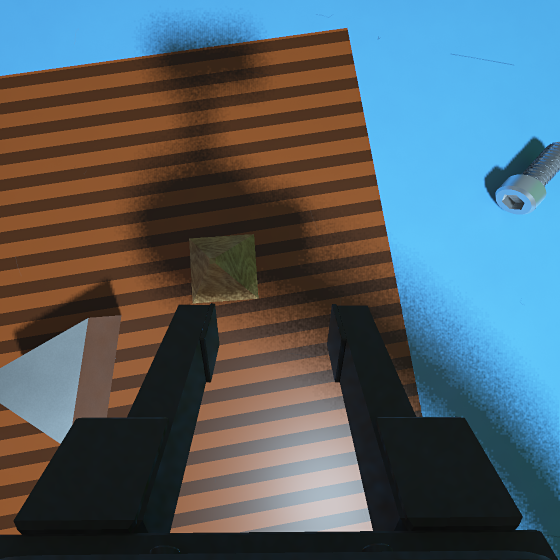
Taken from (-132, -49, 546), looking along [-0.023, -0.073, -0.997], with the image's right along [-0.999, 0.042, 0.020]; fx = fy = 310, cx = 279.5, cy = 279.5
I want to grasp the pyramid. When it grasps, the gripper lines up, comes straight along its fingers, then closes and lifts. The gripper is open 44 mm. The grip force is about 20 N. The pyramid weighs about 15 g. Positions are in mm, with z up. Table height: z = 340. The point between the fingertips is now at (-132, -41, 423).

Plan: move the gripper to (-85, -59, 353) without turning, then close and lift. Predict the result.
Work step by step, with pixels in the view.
Open fingertips: (161, 289) and (232, 290)
Their height above the table: 13 mm
Way in: a finger hits the pyramid at (231, 280).
Answer: A finger hits the pyramid on the way in.

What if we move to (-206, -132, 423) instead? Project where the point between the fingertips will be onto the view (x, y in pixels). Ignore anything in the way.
(440, 99)

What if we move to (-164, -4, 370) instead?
(333, 382)

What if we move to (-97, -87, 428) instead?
(178, 209)

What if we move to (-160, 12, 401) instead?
(339, 435)

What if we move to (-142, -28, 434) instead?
(304, 361)

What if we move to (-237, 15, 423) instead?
(549, 457)

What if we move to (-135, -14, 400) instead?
(282, 379)

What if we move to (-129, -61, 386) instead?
(267, 280)
